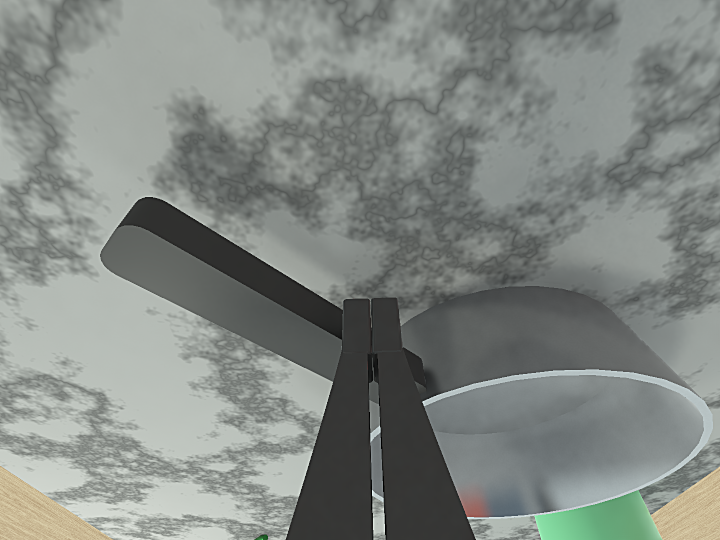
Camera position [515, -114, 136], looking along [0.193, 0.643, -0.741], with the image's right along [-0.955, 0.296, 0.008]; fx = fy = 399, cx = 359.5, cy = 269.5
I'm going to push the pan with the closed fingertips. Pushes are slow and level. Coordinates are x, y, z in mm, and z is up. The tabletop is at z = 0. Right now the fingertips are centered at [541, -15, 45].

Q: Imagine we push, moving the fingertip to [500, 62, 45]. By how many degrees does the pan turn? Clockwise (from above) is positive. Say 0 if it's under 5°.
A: 10
